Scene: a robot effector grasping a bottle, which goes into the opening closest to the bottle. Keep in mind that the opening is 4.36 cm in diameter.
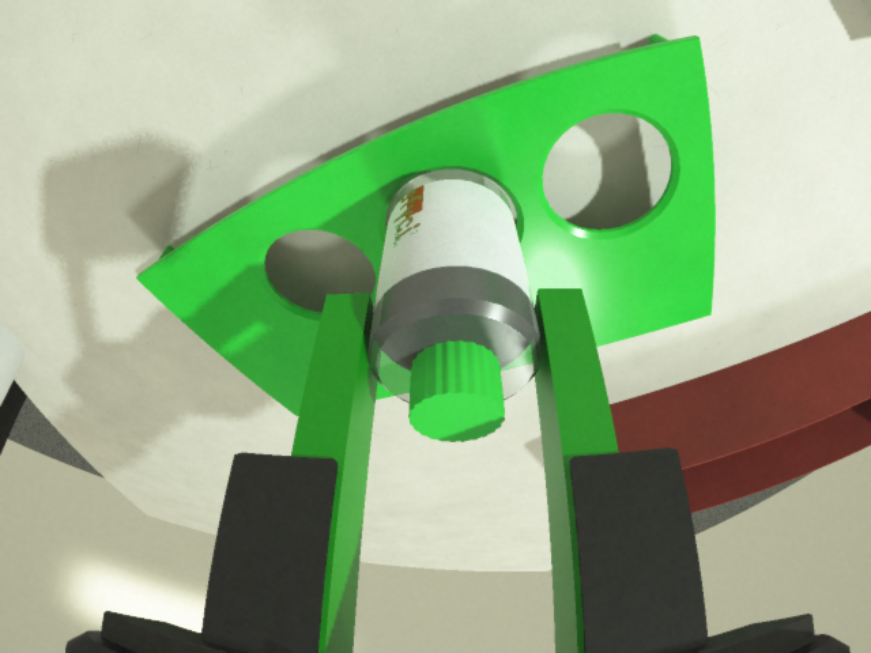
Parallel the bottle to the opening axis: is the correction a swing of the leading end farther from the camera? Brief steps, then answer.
If it were straight, the bottle would be seen about 35° from end-on
It's seen about 33° from end-on
Its back end leans 35 - 33 = 2° closer to the camera, so its leading end points farther from the camera
Answer: no
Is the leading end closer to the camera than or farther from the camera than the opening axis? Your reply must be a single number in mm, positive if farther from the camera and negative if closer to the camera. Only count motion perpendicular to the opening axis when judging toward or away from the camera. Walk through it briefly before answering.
Leading end at (450,220), opening at (451,230)
Gap along the axis ≈ 6.7 mm
Pushed straight in, it lands at (450,208)
Its miss has a component of 21.3 px closer to the camera
Scale that way ≈ 2.55 px/mm
Offset = 21.3 / 2.55 = 8.4 mm
Answer: -8.4
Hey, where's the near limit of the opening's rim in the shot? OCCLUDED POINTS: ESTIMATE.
(451,171)
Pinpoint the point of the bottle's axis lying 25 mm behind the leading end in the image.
(452,273)
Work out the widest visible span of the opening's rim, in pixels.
133
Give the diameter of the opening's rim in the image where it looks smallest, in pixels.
107
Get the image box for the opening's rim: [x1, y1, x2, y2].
[385, 171, 517, 278]
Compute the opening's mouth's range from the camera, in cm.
14.3 cm
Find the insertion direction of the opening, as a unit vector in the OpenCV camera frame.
[0.03, -0.75, 0.66]
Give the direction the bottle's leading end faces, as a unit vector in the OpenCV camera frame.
[0.01, -0.73, 0.69]
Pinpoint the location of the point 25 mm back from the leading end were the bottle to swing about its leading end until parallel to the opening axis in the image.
(450,275)
